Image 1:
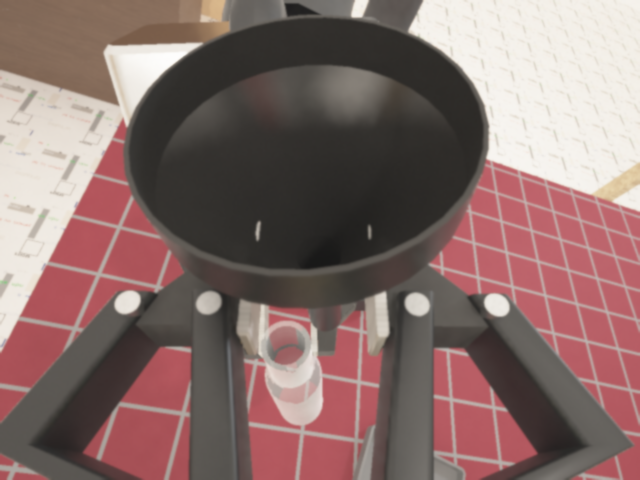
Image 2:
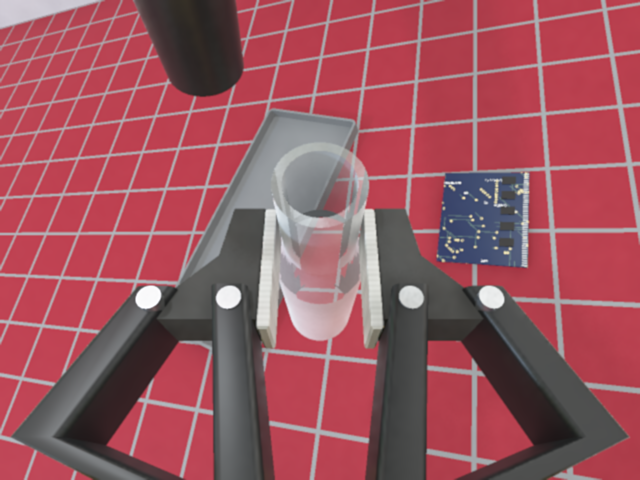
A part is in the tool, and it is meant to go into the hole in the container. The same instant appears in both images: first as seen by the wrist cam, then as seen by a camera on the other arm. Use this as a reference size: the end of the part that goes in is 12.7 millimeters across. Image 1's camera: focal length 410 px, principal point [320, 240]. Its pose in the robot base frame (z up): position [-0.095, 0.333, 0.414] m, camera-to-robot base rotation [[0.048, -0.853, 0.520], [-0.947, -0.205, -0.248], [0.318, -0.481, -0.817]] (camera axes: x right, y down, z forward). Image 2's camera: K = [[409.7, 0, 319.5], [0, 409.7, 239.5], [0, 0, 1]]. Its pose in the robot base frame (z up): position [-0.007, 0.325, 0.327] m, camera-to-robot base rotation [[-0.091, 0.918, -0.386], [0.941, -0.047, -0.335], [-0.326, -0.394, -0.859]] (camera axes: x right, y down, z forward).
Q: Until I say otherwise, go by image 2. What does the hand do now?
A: Tilt the part's back end 2 degrees left, pivoting on its leading end. Shift the part 14.8 mm right and 3.3 mm to the near side. Then guide it straight in.
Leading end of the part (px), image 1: [325, 316]
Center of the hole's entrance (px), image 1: [285, 344]
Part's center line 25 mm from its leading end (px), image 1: [321, 282]
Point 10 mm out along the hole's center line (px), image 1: [283, 336]
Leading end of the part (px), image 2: [205, 66]
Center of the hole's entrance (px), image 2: [320, 183]
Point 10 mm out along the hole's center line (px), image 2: [320, 154]
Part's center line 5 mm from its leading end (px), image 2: [196, 34]
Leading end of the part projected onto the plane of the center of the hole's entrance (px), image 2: [243, 180]
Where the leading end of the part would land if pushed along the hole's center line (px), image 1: [325, 344]
